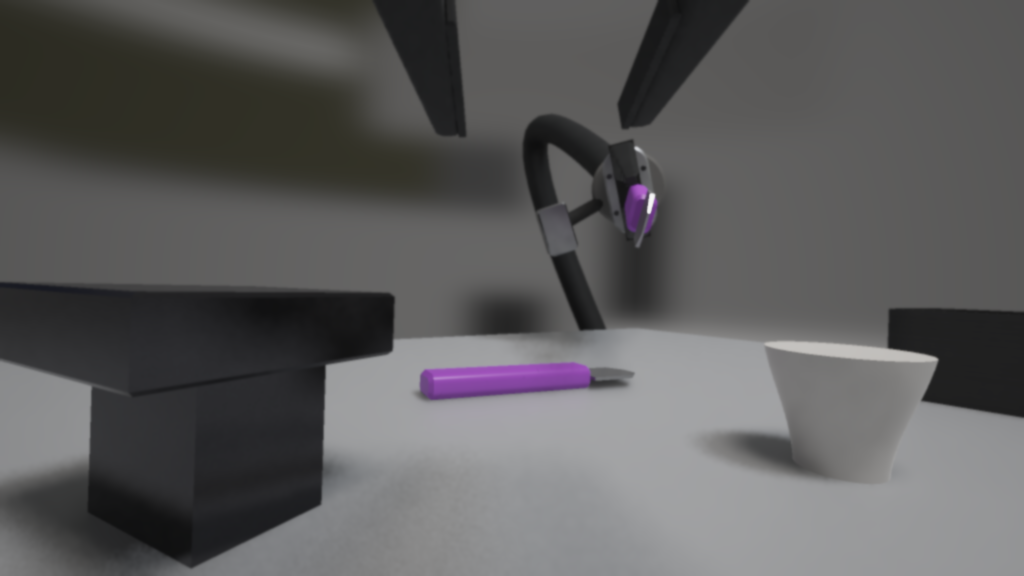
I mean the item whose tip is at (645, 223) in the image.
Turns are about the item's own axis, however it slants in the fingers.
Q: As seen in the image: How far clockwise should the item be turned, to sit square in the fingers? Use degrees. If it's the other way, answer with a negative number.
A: -26
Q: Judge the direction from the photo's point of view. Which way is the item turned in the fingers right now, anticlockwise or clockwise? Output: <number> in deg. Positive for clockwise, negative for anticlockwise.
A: 26
